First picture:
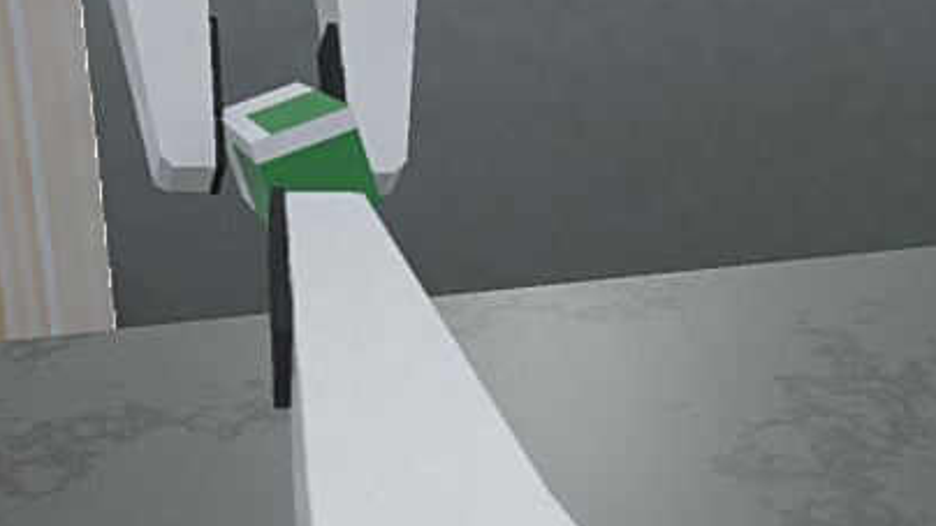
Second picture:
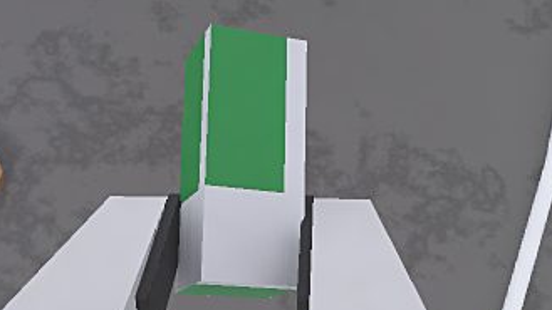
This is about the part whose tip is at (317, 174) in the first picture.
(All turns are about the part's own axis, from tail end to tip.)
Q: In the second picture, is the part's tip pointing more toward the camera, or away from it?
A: Away
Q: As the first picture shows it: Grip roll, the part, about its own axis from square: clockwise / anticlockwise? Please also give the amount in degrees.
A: 22° anticlockwise
